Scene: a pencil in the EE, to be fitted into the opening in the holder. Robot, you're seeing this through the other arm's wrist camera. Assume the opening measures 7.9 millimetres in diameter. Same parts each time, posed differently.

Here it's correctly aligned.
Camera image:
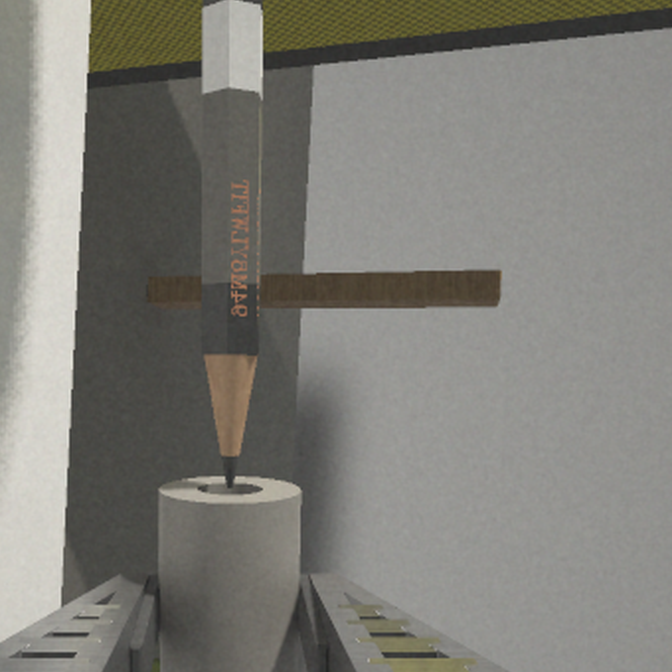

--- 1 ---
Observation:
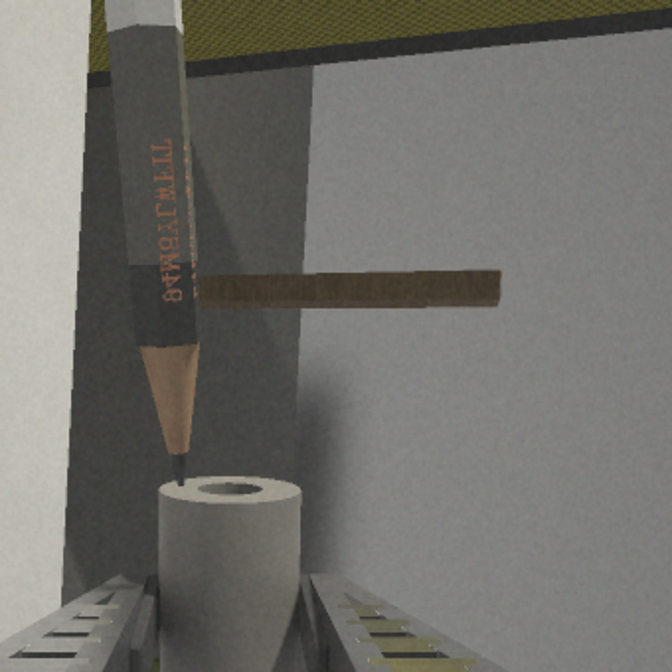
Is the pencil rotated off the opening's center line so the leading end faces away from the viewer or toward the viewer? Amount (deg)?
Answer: 9° away
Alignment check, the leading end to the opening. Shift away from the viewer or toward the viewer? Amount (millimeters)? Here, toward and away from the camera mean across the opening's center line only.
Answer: 7.3 mm away
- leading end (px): [180, 485]

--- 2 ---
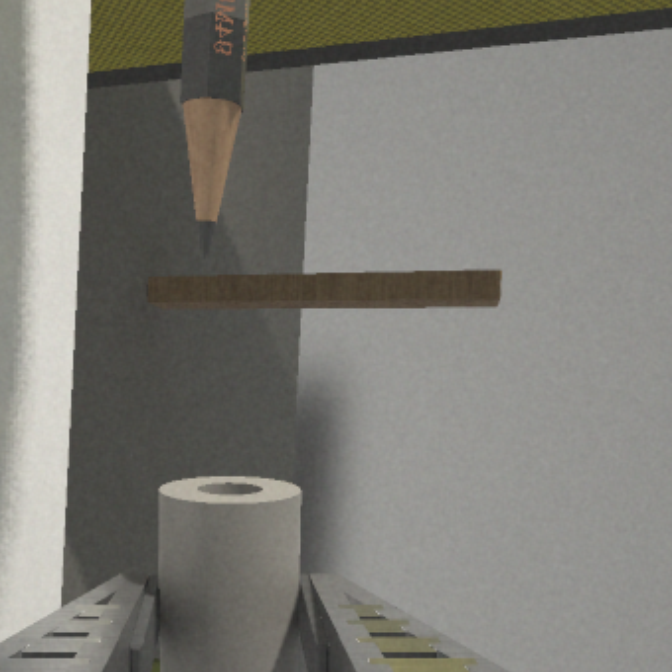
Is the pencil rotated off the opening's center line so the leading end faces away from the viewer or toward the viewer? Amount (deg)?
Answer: 2° away
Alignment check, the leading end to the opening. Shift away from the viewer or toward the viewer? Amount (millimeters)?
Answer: 3.3 mm away
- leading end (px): [204, 258]

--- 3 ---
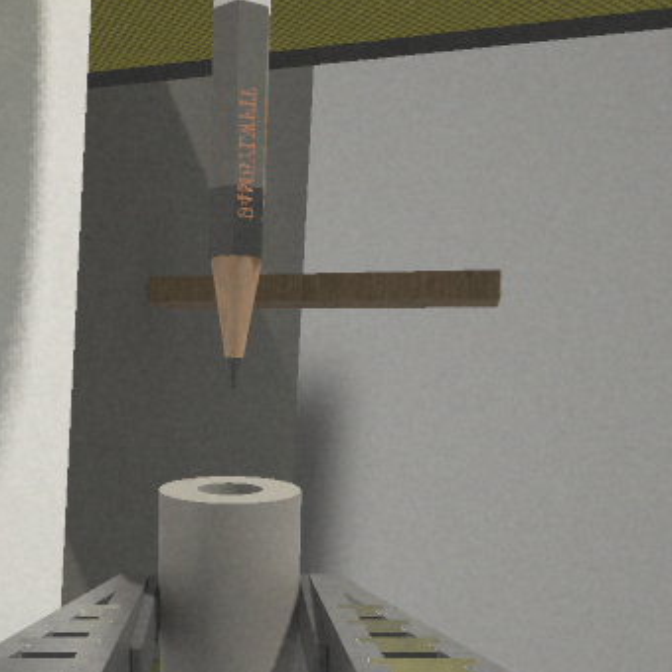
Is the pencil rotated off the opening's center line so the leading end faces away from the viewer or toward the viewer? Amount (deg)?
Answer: 2° toward
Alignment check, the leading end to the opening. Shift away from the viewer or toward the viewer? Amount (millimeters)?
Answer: 4.4 mm toward
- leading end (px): [233, 389]

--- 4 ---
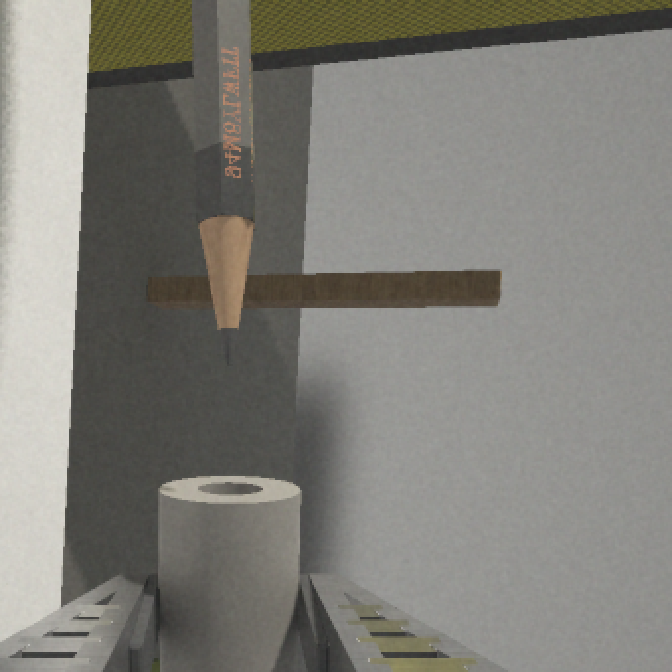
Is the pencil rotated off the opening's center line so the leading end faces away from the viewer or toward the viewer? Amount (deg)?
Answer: 10° toward
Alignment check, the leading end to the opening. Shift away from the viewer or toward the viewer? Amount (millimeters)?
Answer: 3.7 mm away
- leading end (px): [229, 364]

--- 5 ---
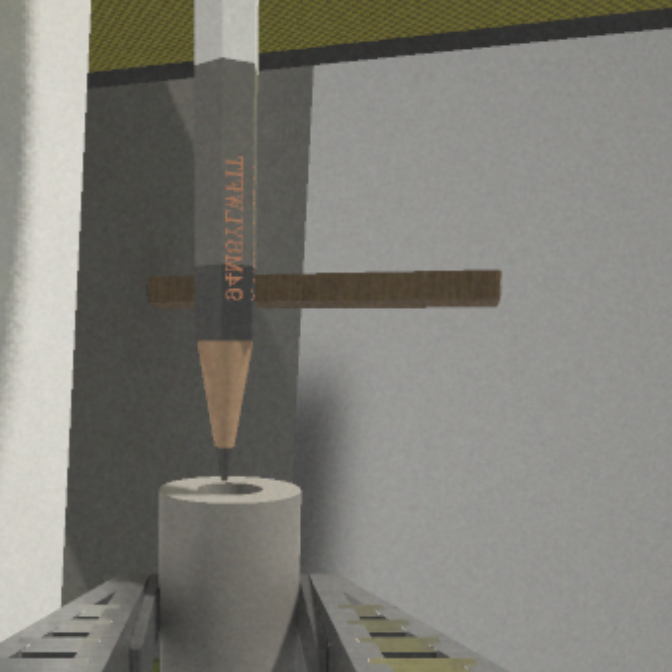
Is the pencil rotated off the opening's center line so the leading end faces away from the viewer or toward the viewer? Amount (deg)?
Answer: 0°
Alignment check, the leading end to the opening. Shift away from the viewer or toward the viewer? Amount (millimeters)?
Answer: 4.0 mm away
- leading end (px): [224, 480]

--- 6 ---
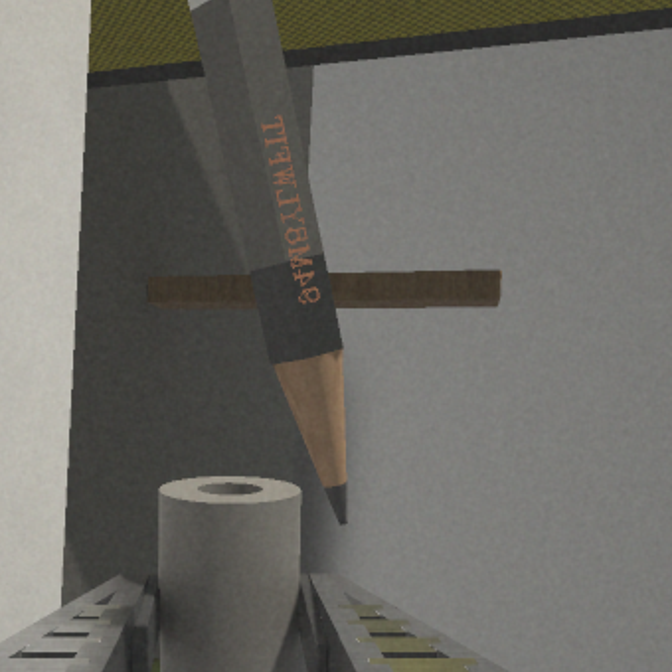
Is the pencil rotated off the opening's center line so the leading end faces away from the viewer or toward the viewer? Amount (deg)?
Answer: 4° away
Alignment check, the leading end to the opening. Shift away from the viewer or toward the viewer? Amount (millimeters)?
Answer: 20.5 mm away
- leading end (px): [343, 523]

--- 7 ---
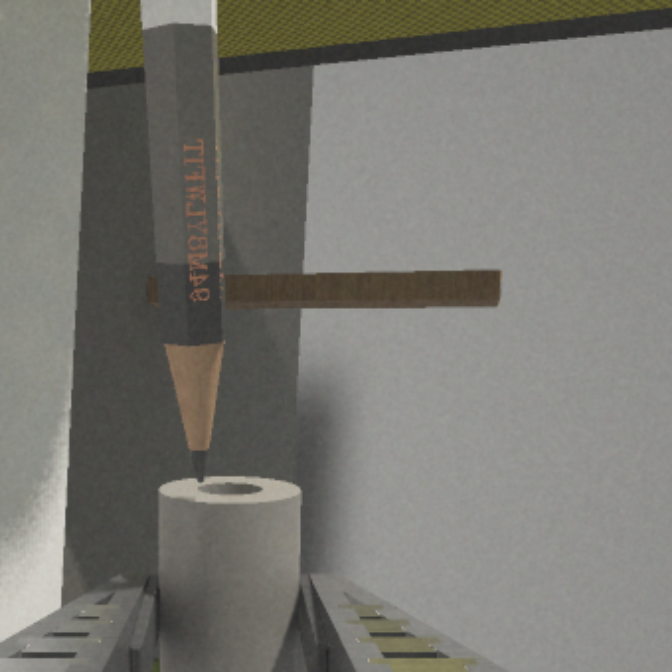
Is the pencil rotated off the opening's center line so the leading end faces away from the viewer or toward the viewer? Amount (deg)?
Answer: 11° away
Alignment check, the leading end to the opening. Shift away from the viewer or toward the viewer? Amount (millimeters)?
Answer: 6.5 mm away
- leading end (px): [200, 481]
